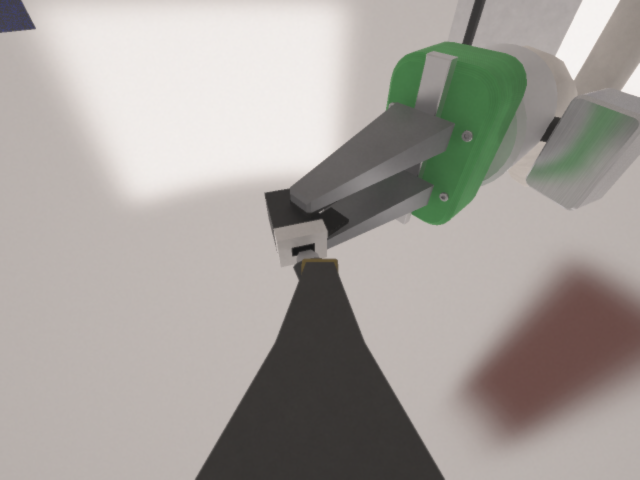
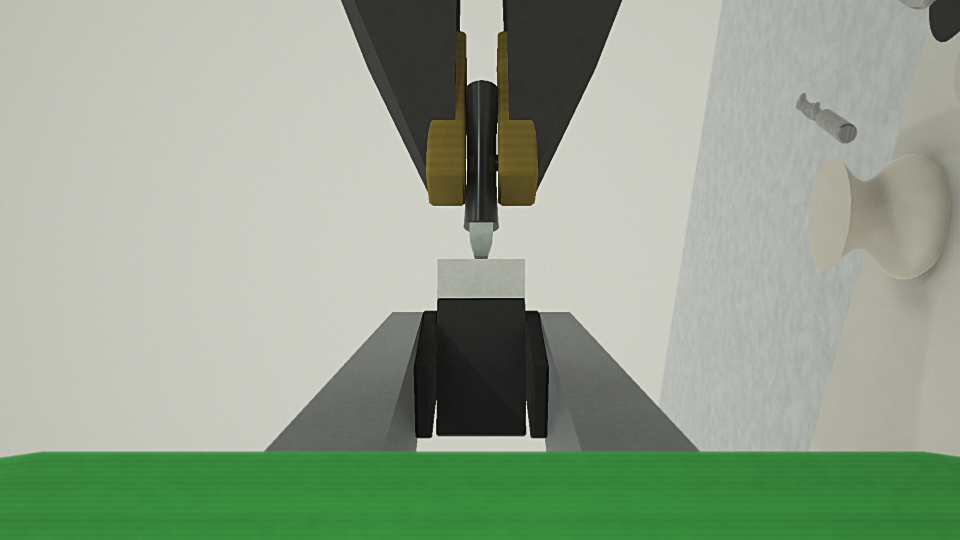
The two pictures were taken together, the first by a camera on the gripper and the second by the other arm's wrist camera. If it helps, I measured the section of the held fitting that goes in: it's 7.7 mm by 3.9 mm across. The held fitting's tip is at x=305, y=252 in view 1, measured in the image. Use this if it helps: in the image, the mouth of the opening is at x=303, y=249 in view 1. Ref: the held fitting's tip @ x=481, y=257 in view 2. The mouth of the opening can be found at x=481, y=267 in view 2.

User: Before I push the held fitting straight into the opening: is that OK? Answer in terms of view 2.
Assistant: Yes. It's lined up and straight, so slide it straight in.
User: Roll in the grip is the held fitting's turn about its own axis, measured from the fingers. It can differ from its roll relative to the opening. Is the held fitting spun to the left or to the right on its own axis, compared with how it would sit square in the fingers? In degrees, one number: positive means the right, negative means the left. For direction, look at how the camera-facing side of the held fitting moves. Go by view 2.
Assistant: 0
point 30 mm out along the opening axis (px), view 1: x=327, y=322
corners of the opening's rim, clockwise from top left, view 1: x=291, y=247, x=314, y=242, x=314, y=251, x=292, y=256
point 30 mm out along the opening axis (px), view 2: x=481, y=101
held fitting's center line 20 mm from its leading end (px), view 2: x=481, y=146
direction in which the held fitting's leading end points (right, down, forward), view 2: [-0.01, 0.99, -0.16]
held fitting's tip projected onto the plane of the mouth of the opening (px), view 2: x=481, y=267
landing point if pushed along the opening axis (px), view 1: x=304, y=249
